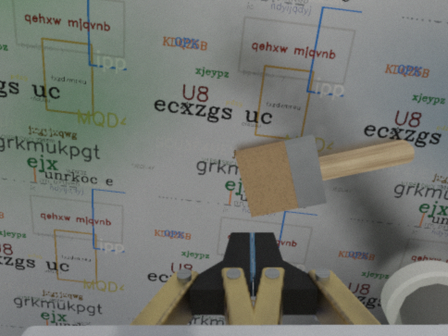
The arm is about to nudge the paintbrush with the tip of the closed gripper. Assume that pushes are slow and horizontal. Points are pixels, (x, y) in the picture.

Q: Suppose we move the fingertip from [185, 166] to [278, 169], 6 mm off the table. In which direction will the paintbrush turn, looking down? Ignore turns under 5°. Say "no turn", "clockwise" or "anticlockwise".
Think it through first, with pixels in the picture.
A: In the picture, it goes mostly right.
The center of mass is at [307, 171].
The push's line passes through the center of mass.
Pushing right, through the center of mass, slides it with almost no turn.
Answer: no turn
